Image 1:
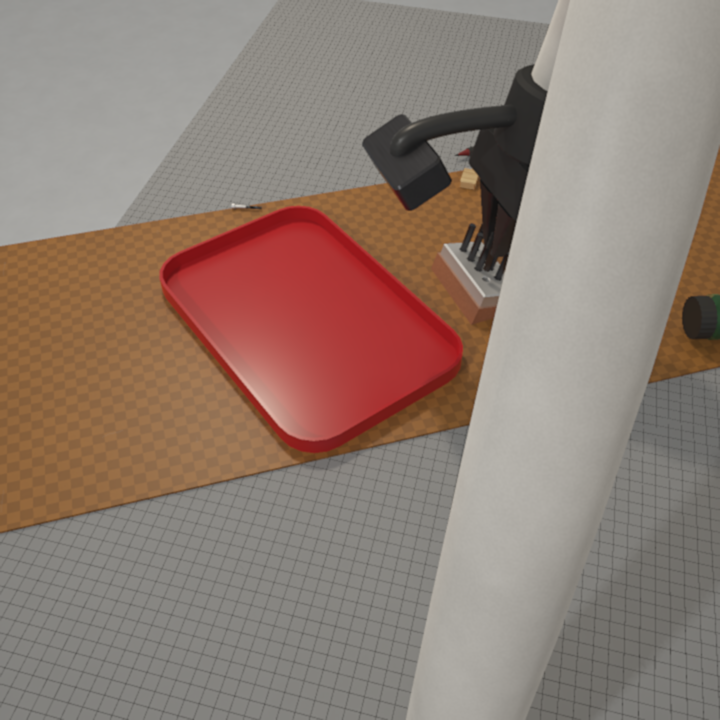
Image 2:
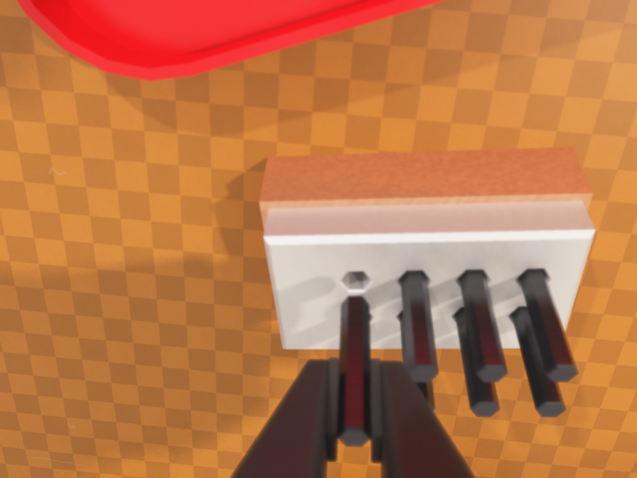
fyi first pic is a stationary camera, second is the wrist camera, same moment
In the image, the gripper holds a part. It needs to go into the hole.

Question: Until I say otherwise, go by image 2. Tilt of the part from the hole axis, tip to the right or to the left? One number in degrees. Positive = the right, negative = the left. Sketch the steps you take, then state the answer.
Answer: Tip at (355, 303)
30 mm back along its center line: (354, 428)
If it were straight, that would be at (354, 435)
The difference has a component of 0.1 px to the left
At about 6.02 px/mm, that's 0.1 / 6.02 = 0.0 mm
Its back end leans asin(0.0 / 30) = 0° that way
=> 0
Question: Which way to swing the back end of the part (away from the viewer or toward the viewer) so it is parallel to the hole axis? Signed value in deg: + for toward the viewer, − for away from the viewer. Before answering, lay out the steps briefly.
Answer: If it were straight, the part would be seen about 47° from end-on
It's seen about 43° from end-on
Its back end leans 47 - 43 = 4° toward the viewer, so its tip points away from the viewer
=> -4
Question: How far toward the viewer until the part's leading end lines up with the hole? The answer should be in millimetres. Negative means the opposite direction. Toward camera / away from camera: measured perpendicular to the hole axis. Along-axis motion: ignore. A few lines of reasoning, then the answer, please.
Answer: Image 2: tip at (355, 303), hole at (355, 282)
Image 1: tip at (486, 270), hole at (485, 279)
Let g be the gap along the axis, d the offset away from image 2's camera, and s the offset to the right in image 2
s ≈ -0.1 mm
In image 2 it looks 4.4 mm out along the axis: 0.71 g + 0.71 d = 4.4
In image 1 it looks -2.4 mm across the axis (right is positive): 0.75 d - 0.67 s = -2.4
Solving: g = 9.5 mm, d = -3.3 mm
=> -3.3
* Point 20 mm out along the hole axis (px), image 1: (494, 259)
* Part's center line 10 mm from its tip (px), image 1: (490, 259)
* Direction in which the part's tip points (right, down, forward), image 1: [-0.17, 0.70, 0.69]
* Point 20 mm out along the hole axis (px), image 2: (355, 354)
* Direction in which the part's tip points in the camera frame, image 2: [0.05, -0.60, 0.80]
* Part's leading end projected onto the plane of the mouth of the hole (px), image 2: (355, 271)
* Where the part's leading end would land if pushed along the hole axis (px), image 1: (482, 279)
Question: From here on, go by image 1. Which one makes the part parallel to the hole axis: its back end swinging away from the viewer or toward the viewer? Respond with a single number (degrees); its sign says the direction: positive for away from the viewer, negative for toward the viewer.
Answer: 3
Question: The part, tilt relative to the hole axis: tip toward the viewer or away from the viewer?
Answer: Away
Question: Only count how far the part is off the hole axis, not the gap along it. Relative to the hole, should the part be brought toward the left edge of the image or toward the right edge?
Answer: It should be brought toward the right edge.
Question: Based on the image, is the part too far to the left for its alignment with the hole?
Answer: Yes
